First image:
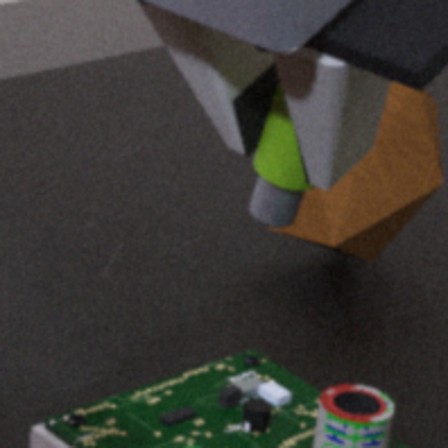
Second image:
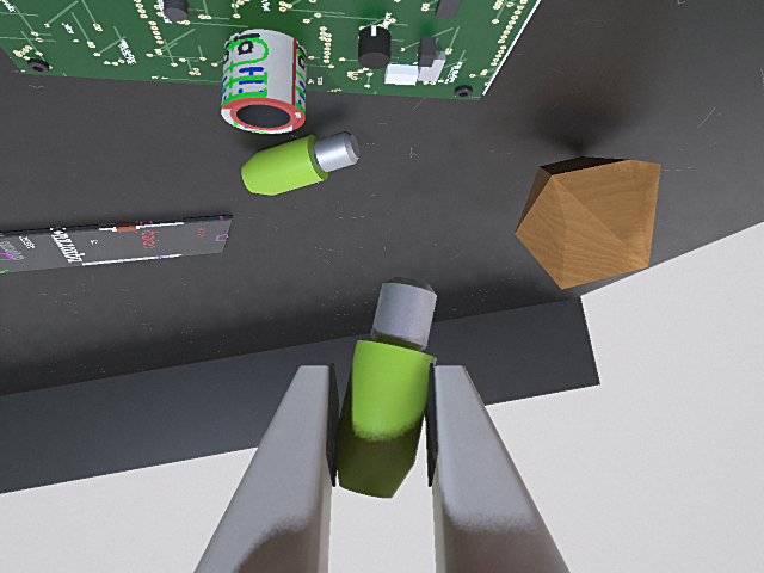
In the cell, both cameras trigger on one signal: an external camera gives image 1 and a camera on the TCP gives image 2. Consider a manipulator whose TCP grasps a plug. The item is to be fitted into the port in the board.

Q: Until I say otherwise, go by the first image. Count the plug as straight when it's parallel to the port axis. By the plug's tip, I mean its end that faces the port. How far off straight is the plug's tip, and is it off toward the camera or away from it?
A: 8°, away from the camera
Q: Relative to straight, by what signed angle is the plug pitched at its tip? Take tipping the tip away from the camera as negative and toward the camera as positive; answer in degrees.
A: -8°
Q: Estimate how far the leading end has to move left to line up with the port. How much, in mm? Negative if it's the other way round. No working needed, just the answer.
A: -26.4
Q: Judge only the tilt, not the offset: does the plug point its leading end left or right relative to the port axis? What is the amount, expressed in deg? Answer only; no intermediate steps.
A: left, 10°
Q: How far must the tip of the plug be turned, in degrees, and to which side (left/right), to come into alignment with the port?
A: 10 degrees, right
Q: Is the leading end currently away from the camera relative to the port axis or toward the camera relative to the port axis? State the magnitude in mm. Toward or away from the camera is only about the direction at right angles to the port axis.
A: away, 17.2 mm
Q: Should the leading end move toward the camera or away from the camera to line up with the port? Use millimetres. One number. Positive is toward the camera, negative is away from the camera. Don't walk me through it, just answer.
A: 17.2
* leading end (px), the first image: (270, 218)
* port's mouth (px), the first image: (357, 403)
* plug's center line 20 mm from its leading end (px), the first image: (293, 149)
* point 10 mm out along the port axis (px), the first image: (362, 366)
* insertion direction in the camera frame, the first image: [-0.12, 0.91, 0.40]
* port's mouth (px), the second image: (263, 116)
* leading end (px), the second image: (411, 282)
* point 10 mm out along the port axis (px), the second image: (262, 160)
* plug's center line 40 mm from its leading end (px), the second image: (367, 482)
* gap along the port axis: 36.7 mm
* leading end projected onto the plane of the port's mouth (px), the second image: (409, 113)
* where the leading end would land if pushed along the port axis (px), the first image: (253, 354)
